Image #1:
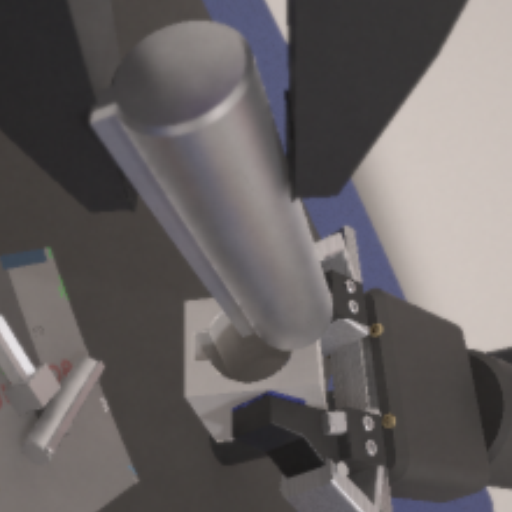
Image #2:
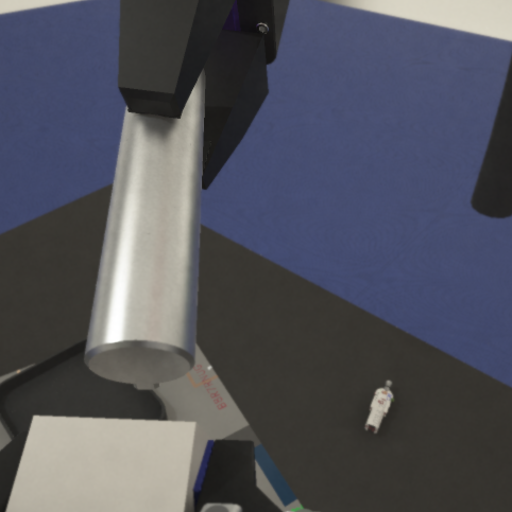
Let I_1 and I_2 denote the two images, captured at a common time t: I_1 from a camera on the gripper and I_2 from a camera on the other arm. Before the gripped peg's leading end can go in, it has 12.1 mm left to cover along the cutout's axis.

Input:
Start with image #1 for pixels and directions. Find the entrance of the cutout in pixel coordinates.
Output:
[249, 340]

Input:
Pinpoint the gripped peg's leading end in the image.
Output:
[292, 312]

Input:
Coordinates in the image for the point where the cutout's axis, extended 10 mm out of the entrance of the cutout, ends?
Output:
[243, 325]

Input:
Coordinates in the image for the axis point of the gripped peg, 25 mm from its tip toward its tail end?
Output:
[275, 276]

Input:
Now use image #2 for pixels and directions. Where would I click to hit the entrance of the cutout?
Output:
[143, 436]

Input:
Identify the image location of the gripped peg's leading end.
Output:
[140, 367]

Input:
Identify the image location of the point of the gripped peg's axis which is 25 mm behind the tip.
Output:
[150, 269]

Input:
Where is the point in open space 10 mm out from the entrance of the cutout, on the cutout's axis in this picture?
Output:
[151, 393]

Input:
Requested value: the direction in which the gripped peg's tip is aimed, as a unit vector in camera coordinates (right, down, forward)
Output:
[0.08, 0.85, -0.53]

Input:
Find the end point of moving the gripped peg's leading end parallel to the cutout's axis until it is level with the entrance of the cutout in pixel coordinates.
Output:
[129, 424]

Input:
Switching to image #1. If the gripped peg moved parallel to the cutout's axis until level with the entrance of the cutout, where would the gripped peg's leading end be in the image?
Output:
[296, 331]

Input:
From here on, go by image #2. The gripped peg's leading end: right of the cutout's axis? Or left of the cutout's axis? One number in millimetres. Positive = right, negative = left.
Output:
-3.3

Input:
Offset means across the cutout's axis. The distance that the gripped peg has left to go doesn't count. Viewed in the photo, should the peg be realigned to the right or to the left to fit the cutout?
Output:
Right

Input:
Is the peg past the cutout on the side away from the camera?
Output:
No

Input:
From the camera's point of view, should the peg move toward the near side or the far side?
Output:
Toward the far side.

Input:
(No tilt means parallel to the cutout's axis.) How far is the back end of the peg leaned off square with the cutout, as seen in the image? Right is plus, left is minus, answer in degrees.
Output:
-5°

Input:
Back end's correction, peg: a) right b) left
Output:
a

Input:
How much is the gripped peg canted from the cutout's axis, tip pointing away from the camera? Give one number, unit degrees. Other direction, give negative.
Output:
-6

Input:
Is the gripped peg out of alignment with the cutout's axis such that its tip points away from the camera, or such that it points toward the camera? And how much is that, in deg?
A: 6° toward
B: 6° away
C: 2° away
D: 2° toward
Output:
A

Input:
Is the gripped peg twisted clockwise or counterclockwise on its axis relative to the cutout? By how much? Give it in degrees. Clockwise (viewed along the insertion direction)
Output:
10° counterclockwise

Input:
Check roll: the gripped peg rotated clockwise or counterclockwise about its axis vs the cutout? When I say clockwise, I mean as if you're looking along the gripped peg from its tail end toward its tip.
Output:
Counterclockwise

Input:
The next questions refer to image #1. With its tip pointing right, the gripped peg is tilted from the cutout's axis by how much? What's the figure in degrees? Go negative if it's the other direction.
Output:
5

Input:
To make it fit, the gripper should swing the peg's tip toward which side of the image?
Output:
Left
